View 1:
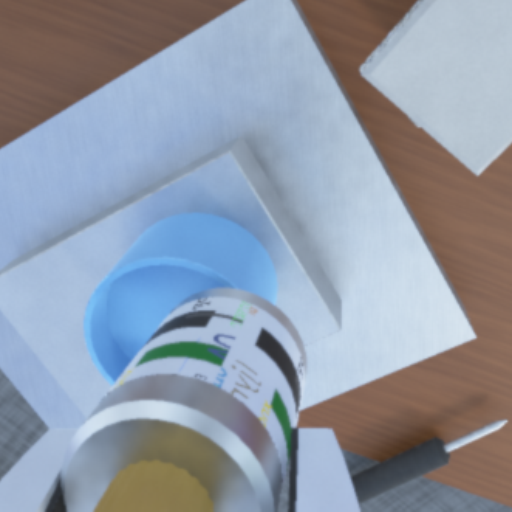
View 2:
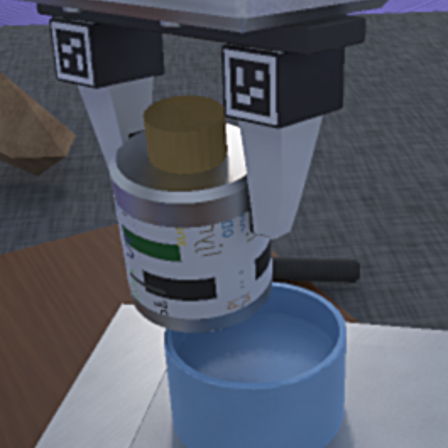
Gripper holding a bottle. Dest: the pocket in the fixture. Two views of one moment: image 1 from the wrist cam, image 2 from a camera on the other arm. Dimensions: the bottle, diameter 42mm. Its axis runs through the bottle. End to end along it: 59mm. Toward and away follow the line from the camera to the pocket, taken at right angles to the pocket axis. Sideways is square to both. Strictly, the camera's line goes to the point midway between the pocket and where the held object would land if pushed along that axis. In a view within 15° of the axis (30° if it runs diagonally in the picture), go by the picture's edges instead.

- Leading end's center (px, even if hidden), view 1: [233, 355]
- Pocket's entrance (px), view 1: [172, 340]
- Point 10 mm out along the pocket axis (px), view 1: [160, 364]
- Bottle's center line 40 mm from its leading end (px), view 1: [176, 476]
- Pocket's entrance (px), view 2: [255, 329]
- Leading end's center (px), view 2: [202, 290]
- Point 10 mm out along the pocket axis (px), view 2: [254, 301]
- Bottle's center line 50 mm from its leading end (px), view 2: [187, 144]
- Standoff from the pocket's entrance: 6.9 mm
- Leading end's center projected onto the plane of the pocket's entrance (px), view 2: [204, 309]
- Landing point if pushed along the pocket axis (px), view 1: [238, 339]

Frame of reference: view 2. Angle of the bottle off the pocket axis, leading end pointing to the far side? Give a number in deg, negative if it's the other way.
6

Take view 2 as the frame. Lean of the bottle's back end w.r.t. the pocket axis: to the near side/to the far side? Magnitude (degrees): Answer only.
Near side, 6 deg

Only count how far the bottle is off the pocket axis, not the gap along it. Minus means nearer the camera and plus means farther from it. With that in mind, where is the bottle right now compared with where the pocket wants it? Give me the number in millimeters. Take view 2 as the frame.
+12.4 mm

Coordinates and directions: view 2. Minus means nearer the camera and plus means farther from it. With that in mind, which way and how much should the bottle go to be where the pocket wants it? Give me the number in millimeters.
-12.4 mm

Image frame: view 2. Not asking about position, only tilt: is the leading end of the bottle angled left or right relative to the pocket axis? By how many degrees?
Right, 1 deg

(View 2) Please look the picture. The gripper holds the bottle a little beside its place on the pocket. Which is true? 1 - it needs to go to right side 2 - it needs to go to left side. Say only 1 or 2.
1
